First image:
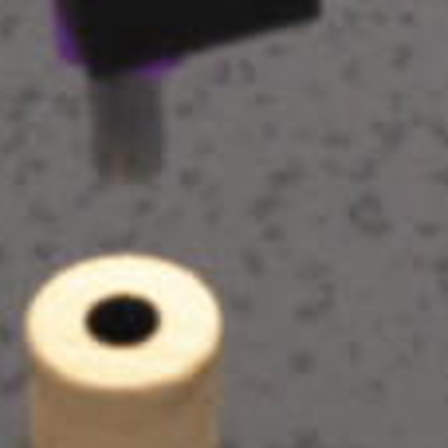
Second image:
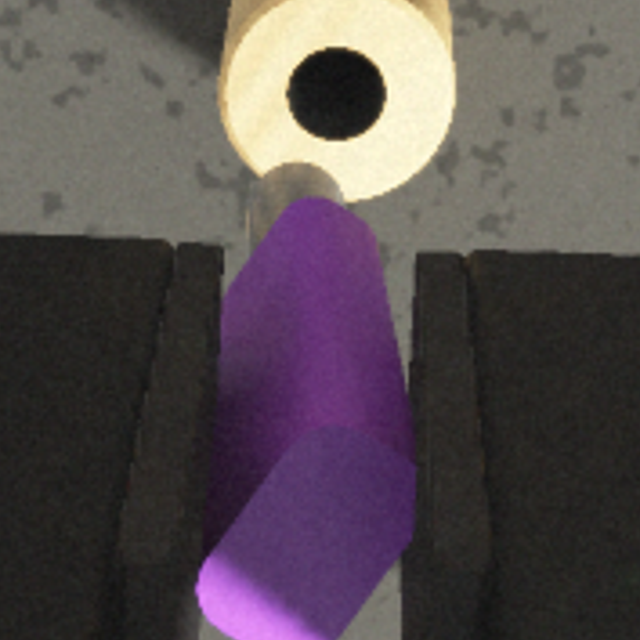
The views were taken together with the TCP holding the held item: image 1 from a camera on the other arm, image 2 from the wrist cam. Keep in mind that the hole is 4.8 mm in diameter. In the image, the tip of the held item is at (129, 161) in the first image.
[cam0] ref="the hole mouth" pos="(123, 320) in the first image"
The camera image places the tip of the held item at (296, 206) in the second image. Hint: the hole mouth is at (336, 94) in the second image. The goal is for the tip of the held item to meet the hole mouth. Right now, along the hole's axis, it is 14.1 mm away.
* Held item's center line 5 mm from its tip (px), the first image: (125, 91)
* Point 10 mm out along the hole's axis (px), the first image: (121, 197)
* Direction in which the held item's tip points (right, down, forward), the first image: [-0.04, 0.80, 0.59]
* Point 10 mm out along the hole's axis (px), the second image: (333, 171)
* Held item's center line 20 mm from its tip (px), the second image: (306, 399)
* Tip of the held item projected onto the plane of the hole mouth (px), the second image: (304, 94)
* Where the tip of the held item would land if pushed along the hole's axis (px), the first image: (131, 338)

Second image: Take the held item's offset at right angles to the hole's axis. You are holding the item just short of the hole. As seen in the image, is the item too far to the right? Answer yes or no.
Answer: No

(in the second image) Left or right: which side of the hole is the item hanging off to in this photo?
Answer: left

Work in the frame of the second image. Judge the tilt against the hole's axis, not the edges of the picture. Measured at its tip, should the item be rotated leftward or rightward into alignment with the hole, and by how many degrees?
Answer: Rightward, 2.5°

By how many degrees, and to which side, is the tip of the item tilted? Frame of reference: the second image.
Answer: 2.5° to the left

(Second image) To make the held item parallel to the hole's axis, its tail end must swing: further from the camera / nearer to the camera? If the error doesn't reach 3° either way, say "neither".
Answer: neither
